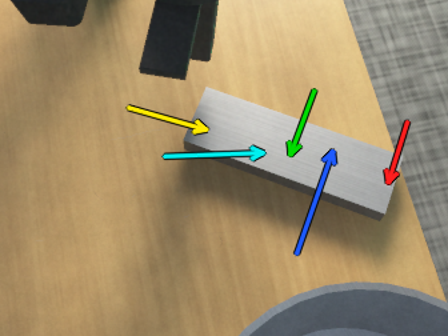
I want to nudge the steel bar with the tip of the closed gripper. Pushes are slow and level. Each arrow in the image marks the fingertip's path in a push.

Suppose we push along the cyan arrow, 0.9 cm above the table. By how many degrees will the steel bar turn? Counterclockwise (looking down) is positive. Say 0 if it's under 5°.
-19
